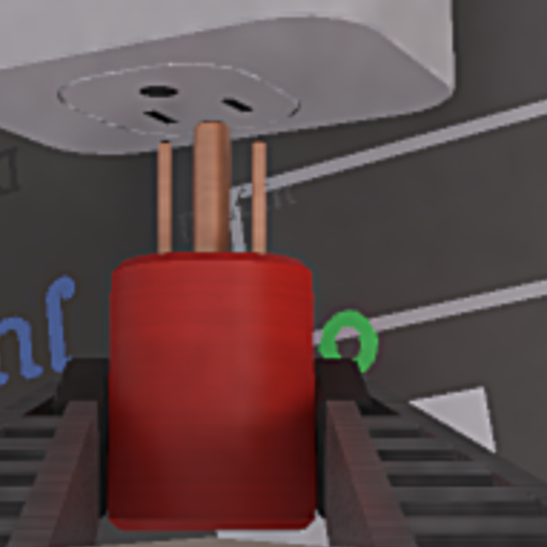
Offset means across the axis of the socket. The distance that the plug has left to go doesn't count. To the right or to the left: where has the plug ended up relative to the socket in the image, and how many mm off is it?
To the right, 4.3 mm
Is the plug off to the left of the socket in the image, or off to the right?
It's off to the right.
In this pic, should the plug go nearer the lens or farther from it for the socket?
Farther
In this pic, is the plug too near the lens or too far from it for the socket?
Too near
